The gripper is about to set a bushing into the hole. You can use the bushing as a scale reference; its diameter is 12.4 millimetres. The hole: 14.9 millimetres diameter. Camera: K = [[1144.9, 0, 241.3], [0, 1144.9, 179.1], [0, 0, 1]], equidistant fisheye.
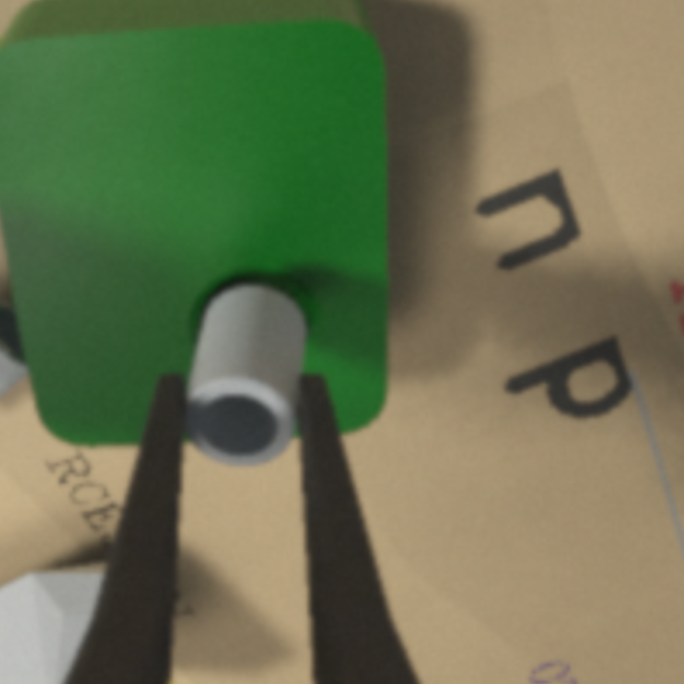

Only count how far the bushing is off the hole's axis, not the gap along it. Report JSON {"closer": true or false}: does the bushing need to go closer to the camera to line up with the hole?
{"closer": false}

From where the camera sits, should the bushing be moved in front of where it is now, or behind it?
behind

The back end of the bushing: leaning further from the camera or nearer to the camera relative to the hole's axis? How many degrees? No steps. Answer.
0°

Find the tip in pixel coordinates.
(254, 329)

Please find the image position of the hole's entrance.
(256, 326)

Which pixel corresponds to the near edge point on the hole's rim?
(255, 277)

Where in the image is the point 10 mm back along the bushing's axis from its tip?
(246, 377)

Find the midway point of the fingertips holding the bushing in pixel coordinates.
(241, 395)

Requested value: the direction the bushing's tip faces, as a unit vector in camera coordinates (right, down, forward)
[0.10, -0.43, 0.89]

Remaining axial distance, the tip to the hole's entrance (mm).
8.3 mm

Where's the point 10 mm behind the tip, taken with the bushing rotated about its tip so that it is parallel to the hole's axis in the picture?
(255, 376)

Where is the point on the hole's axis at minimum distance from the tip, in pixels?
(256, 362)

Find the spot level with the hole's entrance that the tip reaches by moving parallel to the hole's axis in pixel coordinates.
(254, 294)
